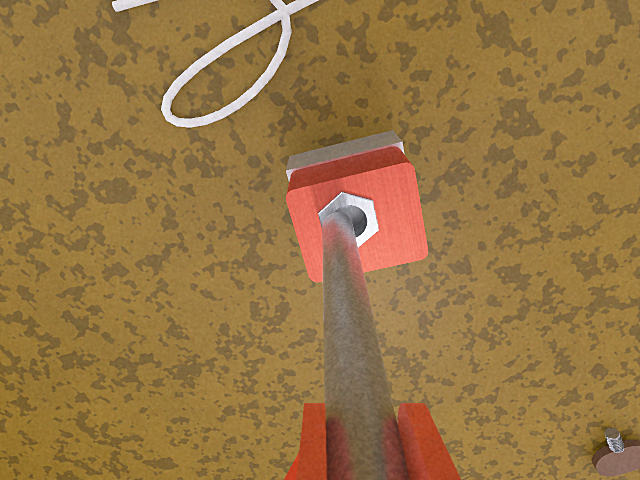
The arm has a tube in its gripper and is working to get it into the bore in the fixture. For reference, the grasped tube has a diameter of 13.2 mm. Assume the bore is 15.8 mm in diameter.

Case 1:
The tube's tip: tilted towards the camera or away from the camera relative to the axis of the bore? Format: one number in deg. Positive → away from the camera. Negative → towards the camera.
4
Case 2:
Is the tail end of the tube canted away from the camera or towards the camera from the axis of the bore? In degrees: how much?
Towards, 4°
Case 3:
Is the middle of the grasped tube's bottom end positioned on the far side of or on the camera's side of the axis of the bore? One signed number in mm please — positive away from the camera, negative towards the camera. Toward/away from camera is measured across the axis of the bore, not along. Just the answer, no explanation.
1
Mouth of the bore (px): (348, 222)
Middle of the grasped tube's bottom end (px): (337, 227)
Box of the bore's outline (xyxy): [330, 205, 367, 239]
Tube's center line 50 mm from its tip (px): (343, 277)
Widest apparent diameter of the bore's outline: 37 px
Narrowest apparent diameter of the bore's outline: 34 px
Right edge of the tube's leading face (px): (352, 225)
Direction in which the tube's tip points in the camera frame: [0.00, -0.35, 0.94]
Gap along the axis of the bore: 2 mm
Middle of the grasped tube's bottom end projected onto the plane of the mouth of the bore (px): (337, 225)
